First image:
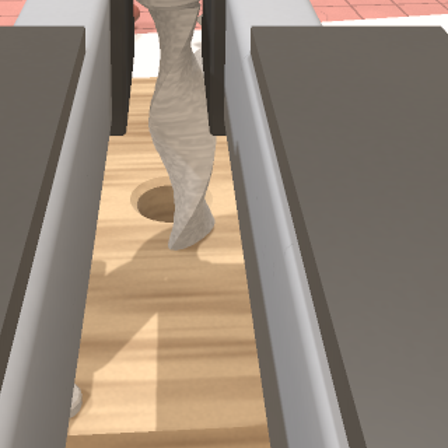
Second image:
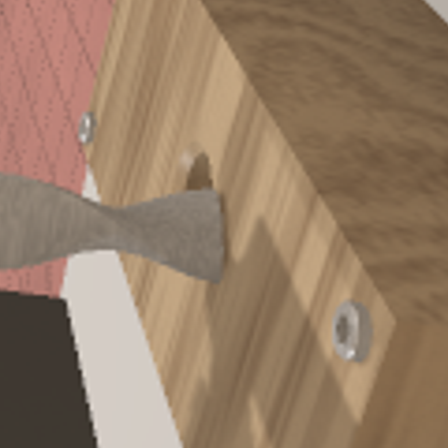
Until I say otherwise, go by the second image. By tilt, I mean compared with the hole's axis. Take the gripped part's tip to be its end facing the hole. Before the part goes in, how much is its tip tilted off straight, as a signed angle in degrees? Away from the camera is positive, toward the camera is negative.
-3°

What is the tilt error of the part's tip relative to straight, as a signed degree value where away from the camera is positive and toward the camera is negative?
-3°

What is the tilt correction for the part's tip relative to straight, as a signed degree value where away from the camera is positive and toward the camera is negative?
+3°

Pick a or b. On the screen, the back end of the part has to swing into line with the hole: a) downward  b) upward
b

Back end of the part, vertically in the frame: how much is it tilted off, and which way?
4°, down

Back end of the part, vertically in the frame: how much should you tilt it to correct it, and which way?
4°, up

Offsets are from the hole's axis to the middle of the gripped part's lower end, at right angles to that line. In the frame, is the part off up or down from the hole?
down

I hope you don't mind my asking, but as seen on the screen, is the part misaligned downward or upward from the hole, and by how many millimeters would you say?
Downward, 3.9 mm

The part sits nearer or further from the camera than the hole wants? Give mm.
Nearer, 12.9 mm.

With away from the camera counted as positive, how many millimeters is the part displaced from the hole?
-12.9 mm

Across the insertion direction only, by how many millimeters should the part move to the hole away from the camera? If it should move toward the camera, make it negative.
+12.9 mm
